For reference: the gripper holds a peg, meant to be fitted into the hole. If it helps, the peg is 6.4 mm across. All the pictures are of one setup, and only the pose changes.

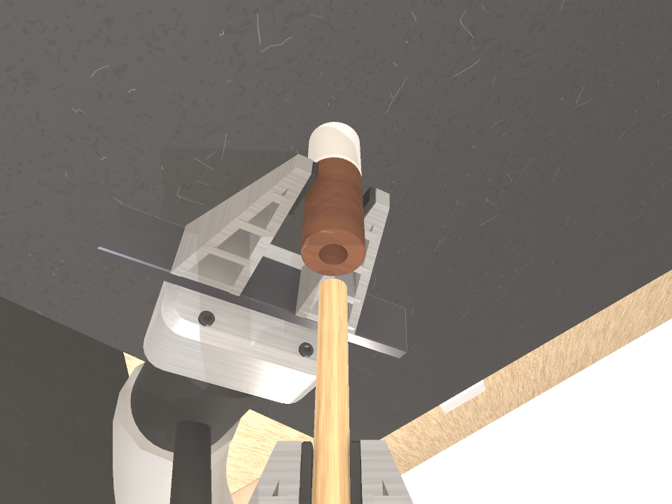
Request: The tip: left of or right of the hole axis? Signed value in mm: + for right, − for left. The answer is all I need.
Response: 0.0
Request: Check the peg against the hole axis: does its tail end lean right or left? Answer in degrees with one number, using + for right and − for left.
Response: 0
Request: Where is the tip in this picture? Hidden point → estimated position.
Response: [333, 286]
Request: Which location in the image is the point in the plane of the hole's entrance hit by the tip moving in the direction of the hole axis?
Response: [333, 254]
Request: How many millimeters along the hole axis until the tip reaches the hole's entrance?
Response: 10.4 mm

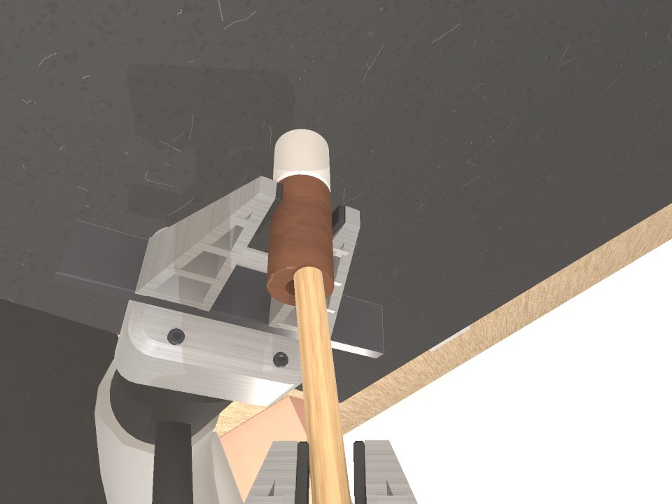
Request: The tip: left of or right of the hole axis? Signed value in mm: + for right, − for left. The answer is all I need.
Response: 1.6
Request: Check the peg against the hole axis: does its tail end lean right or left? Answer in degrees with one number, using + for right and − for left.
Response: 5
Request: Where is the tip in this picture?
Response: [307, 273]
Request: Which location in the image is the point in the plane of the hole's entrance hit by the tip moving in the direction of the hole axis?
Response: [307, 270]
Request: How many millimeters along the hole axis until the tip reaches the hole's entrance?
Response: 0.8 mm

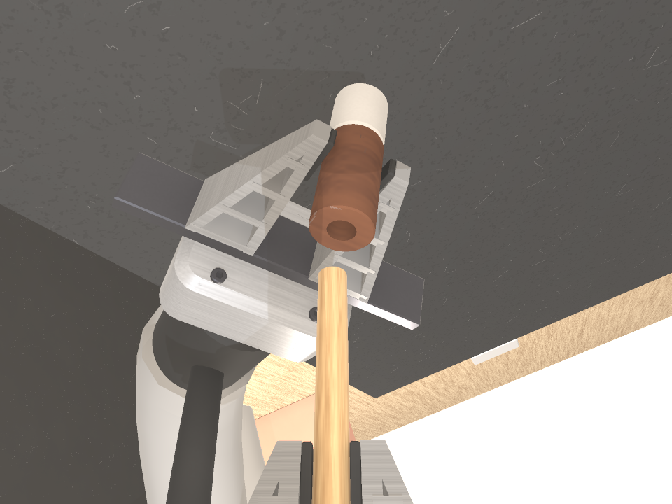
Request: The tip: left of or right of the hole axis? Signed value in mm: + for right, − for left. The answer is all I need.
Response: -0.5
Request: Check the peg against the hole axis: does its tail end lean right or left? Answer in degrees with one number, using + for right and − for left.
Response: 7
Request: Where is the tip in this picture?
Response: [332, 273]
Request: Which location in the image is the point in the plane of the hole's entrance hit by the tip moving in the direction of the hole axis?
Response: [338, 235]
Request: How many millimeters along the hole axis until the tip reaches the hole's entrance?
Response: 11.5 mm

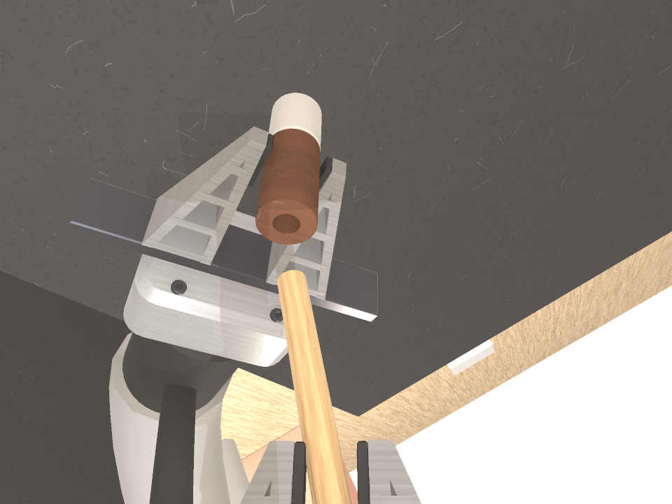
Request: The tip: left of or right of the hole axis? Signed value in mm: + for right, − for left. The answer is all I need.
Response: 2.2
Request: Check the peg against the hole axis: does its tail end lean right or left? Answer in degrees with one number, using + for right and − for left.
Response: 12
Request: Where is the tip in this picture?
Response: [291, 277]
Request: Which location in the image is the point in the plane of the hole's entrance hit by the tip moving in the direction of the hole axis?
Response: [295, 215]
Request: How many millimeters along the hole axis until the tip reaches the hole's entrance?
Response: 20.4 mm

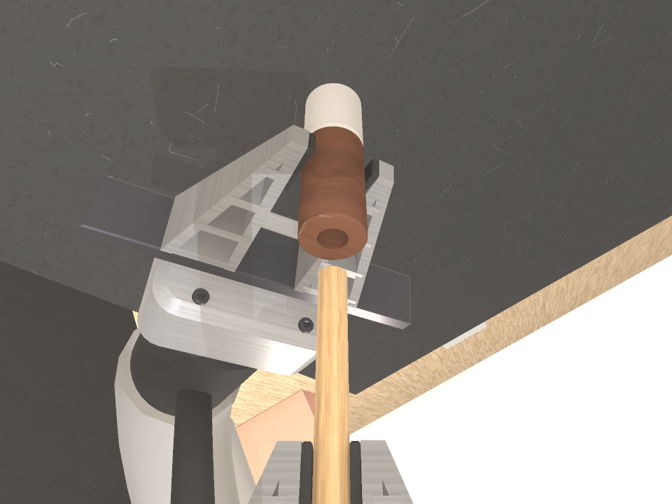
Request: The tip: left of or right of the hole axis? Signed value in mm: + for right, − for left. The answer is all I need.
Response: 0.0
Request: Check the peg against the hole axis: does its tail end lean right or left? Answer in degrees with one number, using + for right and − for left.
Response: 0
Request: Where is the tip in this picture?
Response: [332, 272]
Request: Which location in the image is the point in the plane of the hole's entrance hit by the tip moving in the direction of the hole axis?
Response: [332, 251]
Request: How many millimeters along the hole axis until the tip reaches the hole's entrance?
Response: 6.2 mm

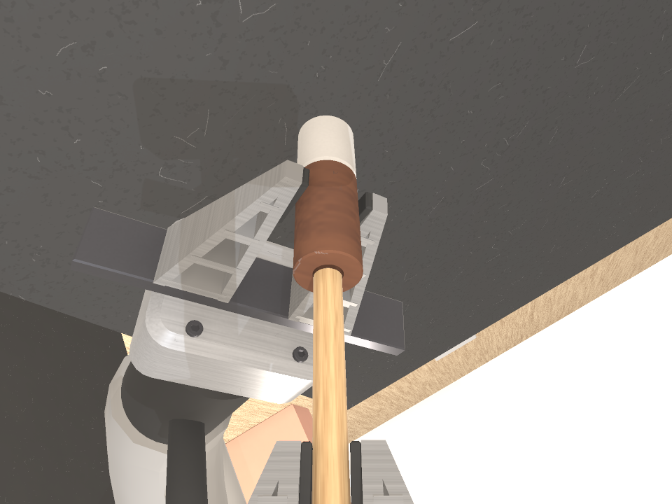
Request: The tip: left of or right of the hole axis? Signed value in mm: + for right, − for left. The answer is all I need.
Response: -0.1
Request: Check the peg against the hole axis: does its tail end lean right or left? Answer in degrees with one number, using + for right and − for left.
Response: 0
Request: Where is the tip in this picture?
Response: [327, 274]
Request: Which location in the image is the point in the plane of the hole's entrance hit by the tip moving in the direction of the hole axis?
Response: [327, 274]
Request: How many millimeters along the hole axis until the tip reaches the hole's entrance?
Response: 0.2 mm

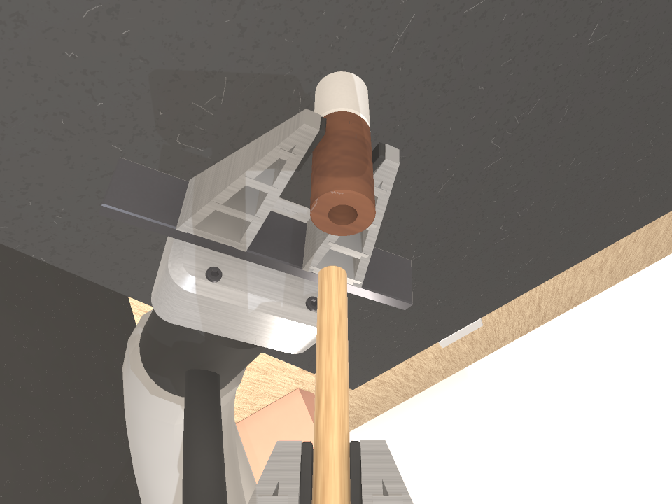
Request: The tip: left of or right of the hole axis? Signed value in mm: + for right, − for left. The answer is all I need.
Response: -2.4
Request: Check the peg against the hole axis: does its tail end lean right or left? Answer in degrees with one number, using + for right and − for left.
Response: 0
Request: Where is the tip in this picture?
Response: [332, 272]
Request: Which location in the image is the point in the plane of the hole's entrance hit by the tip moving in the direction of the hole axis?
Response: [332, 220]
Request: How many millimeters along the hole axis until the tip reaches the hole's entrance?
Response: 16.0 mm

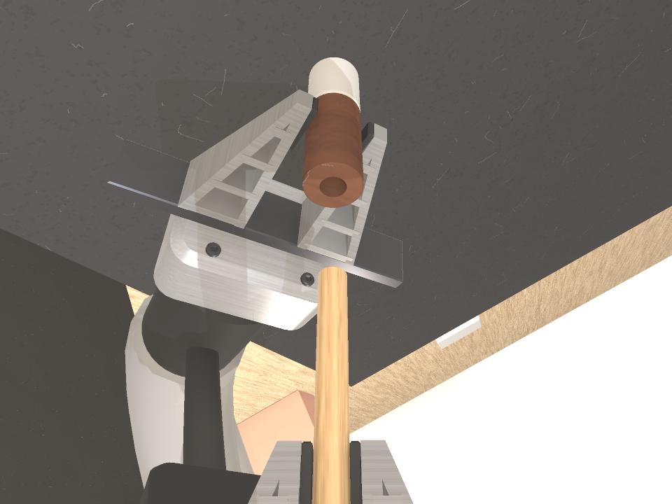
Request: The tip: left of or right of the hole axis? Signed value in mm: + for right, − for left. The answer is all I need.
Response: 0.0
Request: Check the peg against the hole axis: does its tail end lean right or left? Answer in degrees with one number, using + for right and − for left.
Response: 0
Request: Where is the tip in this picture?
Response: [332, 273]
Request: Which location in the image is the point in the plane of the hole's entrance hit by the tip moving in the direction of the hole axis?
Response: [333, 187]
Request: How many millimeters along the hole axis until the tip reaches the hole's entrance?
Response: 28.2 mm
